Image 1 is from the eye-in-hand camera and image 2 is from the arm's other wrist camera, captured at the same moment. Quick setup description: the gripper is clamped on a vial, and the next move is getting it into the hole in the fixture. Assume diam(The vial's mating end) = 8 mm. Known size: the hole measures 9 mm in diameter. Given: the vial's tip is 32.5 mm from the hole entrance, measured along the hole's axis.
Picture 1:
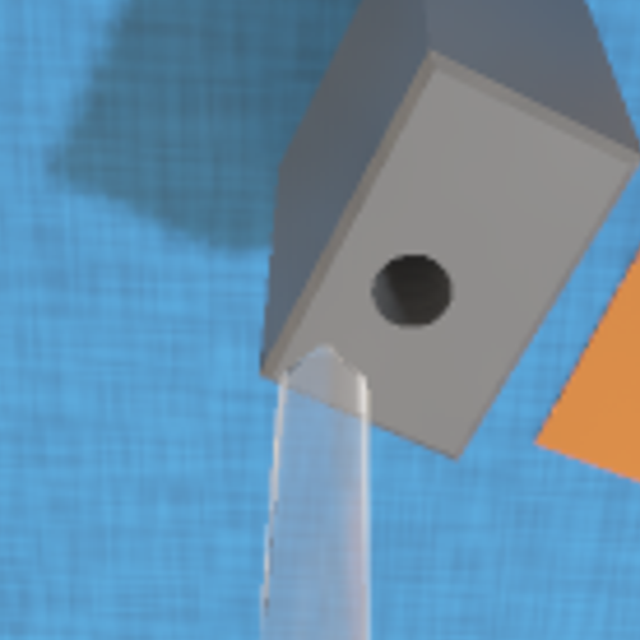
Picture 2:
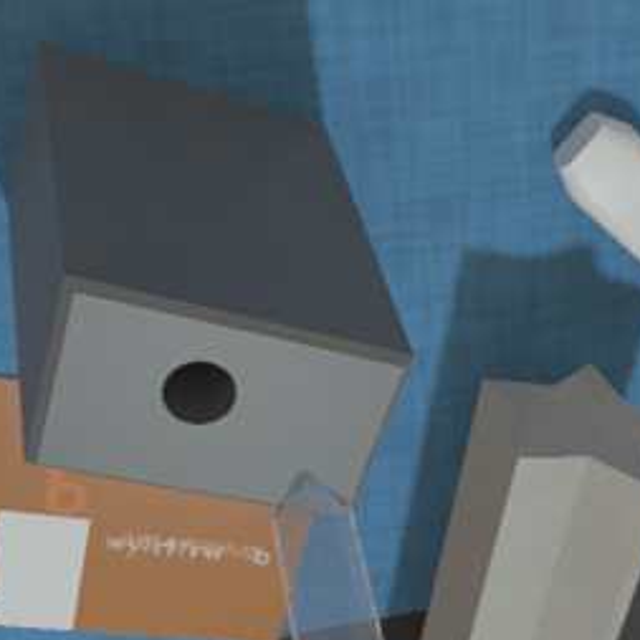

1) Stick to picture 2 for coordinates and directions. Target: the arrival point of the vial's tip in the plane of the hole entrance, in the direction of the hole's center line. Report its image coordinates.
x=259, y=312
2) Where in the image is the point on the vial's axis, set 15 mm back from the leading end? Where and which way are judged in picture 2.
x=323, y=572
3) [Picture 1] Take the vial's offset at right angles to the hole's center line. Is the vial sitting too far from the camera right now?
No
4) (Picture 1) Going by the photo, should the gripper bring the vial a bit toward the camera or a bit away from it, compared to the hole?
A bit away from the camera, 9.2 mm.
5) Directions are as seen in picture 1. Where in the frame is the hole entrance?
x=412, y=291
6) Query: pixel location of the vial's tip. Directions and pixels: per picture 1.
x=324, y=354
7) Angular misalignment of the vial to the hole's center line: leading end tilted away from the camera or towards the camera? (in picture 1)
Towards
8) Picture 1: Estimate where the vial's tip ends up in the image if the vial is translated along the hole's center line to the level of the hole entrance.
x=329, y=215
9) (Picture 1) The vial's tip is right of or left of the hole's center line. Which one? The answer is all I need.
Left
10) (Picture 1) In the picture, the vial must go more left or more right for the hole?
More right
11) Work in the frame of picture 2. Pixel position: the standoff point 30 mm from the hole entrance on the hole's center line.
x=231, y=548
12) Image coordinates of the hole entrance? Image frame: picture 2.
x=199, y=393
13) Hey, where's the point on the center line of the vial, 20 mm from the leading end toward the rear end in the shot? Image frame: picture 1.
x=320, y=472
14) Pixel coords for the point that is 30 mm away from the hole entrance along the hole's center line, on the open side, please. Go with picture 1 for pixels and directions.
x=420, y=425
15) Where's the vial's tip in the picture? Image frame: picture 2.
x=304, y=478
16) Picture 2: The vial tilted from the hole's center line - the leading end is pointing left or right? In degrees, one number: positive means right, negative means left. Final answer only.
2
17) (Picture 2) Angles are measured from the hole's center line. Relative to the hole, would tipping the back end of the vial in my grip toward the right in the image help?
Yes
